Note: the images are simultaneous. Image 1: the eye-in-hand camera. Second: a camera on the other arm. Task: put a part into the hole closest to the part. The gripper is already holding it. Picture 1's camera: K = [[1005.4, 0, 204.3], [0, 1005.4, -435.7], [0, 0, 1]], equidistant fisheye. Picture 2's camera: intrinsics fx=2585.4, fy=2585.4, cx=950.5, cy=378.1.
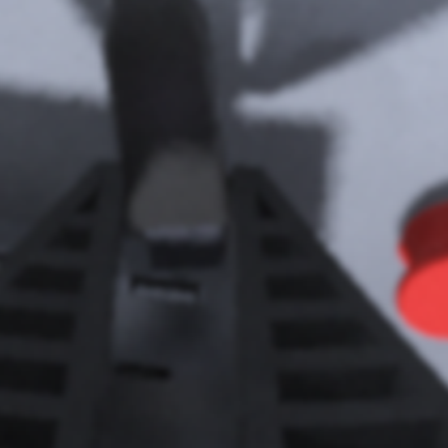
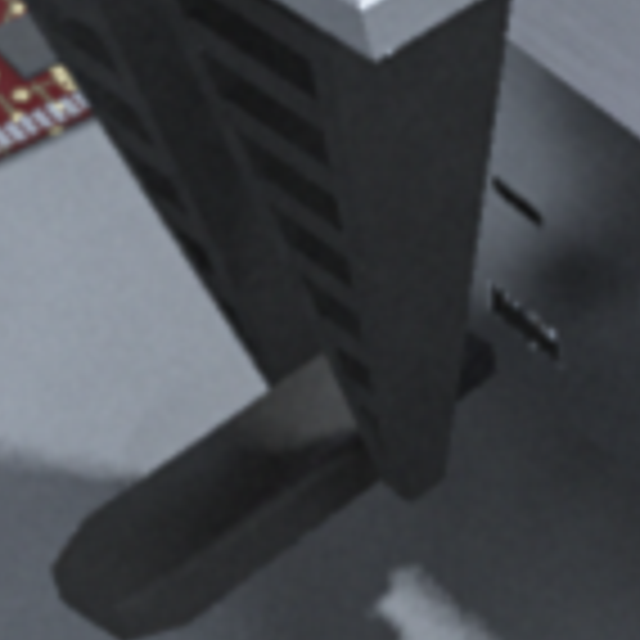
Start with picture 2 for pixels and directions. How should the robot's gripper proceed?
Swing the part's back end 3 degrees up in the image and 7 degrees away from the camera, pivoting on its leading end. Turn it 8 degrees clockwise, as seen from its back end. Shift the part 2.8 mm down in the image and 2.6 mm toward the camera. Then guide it straight in.
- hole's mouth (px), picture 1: [165, 287]
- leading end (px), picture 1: [189, 260]
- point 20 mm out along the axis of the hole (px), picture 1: [166, 202]
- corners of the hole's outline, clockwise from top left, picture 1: [131, 273], [204, 282], [200, 301], [125, 292]
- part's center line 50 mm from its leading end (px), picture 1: [153, 17]
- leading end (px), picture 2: [459, 338]
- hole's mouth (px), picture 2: [526, 324]
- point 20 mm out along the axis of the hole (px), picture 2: [389, 412]
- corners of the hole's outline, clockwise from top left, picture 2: [490, 282], [560, 338], [562, 367], [492, 310]
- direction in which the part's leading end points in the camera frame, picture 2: [0.59, -0.52, 0.62]
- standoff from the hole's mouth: 6.9 mm
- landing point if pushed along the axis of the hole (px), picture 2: [505, 309]
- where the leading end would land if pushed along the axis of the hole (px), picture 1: [188, 288]
